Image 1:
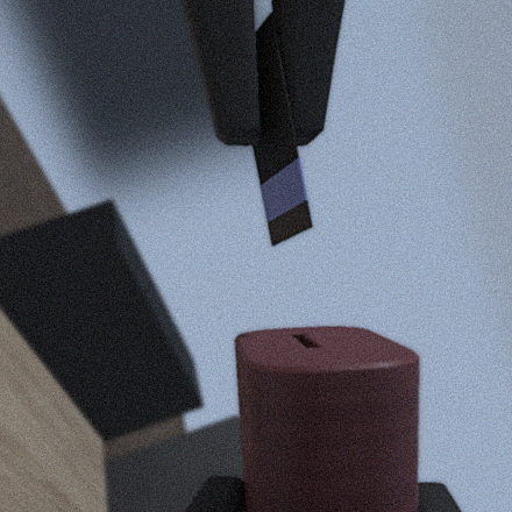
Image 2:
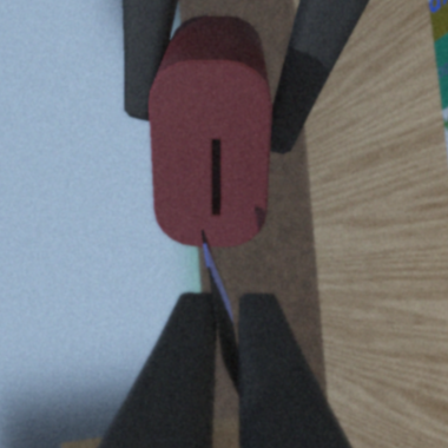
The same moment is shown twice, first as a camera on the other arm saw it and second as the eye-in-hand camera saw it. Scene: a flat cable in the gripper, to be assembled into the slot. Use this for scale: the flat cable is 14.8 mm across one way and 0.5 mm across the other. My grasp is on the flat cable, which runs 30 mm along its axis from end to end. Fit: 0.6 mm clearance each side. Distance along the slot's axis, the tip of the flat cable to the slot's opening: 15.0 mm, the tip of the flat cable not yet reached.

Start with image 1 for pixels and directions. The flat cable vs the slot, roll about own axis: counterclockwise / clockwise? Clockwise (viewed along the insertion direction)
counterclockwise

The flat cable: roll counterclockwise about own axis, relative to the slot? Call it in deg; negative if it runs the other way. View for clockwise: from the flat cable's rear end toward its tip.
17

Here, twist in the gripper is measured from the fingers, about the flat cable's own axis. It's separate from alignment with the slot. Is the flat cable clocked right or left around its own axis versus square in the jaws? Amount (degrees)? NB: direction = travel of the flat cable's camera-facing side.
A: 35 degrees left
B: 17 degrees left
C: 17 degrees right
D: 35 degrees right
C

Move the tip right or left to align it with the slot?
right

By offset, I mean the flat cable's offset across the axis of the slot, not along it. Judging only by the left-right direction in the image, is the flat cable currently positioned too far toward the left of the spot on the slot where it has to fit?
Yes

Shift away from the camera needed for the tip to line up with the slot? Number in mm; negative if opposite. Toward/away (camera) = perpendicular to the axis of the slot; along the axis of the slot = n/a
-9.3

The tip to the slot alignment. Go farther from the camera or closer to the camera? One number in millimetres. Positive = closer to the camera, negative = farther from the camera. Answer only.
9.3

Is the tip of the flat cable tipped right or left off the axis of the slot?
right

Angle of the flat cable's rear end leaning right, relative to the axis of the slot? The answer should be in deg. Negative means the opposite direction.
-9

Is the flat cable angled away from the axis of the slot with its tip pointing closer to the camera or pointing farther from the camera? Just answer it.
closer
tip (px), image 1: (291, 237)
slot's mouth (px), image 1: (304, 339)
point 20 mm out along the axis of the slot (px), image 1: (300, 200)
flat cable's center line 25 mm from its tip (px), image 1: (258, 72)
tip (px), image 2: (214, 260)
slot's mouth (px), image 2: (216, 178)
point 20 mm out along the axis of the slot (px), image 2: (213, 227)
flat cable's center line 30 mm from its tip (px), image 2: (237, 391)
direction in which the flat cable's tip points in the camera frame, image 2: [-0.12, -0.60, 0.79]
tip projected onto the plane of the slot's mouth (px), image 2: (216, 221)
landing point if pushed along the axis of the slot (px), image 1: (294, 331)

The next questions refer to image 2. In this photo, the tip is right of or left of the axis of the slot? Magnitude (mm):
right, 0.5 mm

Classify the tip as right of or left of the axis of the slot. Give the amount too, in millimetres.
right, 0.5 mm

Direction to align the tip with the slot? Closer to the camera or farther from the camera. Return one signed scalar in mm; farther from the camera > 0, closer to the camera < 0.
-9.4
